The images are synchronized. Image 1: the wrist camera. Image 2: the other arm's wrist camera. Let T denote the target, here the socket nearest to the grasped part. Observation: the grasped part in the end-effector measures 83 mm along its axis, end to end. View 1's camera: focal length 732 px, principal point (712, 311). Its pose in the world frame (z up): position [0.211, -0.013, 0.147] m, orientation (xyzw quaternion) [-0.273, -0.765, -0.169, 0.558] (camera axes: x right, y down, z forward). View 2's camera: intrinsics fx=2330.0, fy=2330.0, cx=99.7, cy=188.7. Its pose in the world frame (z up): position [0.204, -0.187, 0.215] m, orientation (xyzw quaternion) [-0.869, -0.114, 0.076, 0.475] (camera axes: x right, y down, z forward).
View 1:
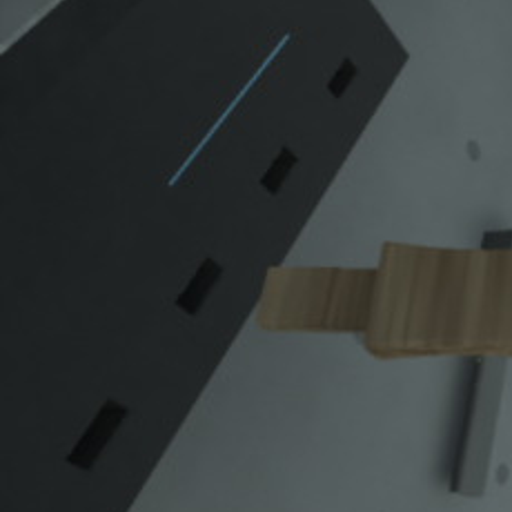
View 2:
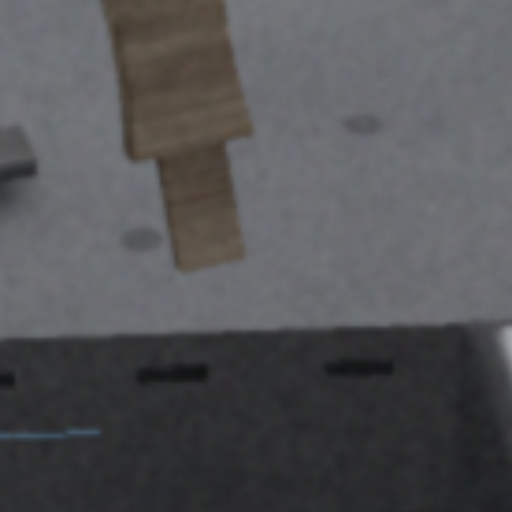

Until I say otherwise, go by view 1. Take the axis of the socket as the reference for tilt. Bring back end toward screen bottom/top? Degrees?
Toward screen top, 5°
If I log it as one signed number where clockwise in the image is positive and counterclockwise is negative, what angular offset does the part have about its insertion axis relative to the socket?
-14°
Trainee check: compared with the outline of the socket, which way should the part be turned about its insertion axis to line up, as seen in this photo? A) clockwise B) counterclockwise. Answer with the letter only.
A
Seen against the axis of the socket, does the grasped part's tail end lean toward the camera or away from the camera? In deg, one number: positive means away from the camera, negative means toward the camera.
20
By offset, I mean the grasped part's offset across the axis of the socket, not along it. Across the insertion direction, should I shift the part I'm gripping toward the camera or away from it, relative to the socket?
I should shift it away from the camera.
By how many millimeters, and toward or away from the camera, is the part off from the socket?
4.3 mm toward the camera.
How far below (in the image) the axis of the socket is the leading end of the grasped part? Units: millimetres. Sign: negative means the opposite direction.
2.4
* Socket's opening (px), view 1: (201, 285)
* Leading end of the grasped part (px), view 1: (266, 298)
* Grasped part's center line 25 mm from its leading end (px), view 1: (471, 302)
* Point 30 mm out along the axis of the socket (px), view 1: (379, 271)
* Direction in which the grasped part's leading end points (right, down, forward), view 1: [-1.00, -0.02, -0.03]
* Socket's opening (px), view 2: (170, 373)
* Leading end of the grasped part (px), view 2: (210, 264)
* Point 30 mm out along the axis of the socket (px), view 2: (168, 155)
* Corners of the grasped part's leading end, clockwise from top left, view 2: (175, 269), (240, 253), (246, 258), (181, 274)
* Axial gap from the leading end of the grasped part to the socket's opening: 16.4 mm
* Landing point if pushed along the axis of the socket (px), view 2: (210, 380)
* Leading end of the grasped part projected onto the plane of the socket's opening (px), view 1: (171, 305)
